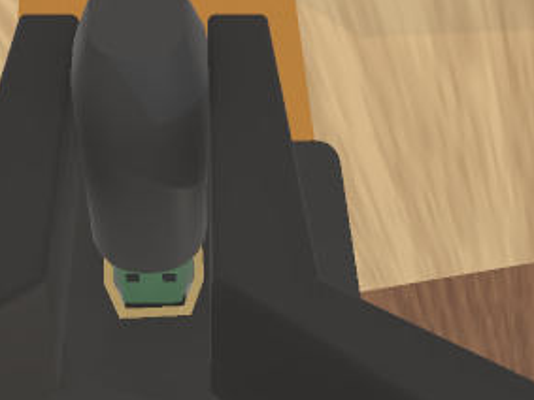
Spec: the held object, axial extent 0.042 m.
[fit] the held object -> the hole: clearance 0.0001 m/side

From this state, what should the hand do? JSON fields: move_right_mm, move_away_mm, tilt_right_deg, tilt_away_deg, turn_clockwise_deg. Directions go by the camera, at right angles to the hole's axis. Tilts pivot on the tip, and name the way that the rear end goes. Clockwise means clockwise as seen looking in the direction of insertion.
{"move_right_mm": 0.0, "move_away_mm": -0.1, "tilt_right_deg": 0, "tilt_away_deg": -2, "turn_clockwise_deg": -3}
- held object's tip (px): (153, 269)
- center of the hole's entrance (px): (153, 271)
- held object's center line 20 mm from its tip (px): (146, 167)
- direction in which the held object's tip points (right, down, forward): [0.00, 0.65, 0.76]

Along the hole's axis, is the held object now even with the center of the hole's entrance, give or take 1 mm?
yes
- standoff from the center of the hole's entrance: 0.3 mm
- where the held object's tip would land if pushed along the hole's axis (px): (153, 270)
